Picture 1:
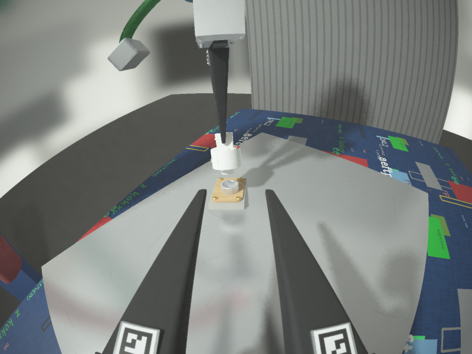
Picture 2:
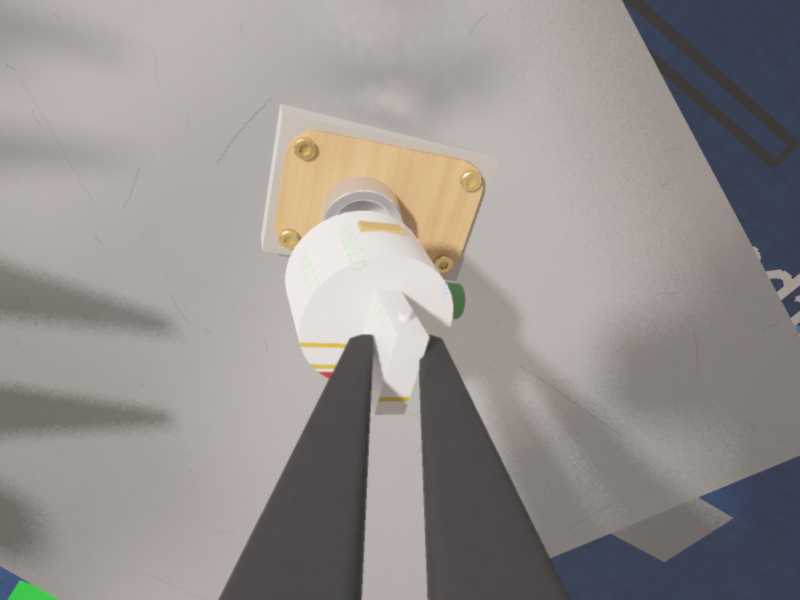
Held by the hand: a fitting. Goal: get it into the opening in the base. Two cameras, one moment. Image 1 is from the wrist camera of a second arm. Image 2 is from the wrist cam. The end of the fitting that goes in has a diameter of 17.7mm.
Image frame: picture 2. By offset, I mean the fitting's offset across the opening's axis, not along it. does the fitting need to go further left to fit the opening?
no
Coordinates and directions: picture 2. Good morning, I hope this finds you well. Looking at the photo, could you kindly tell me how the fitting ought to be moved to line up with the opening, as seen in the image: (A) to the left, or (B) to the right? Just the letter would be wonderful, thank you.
B
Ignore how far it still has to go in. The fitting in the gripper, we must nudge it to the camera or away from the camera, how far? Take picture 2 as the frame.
Away from the camera, 1.4 mm.
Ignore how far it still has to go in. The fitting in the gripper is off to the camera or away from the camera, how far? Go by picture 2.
To the camera, 1.4 mm.
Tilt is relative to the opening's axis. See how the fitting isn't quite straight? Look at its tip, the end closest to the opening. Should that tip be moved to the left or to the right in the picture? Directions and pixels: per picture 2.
Right
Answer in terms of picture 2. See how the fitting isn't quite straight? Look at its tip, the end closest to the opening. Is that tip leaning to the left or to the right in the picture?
Left
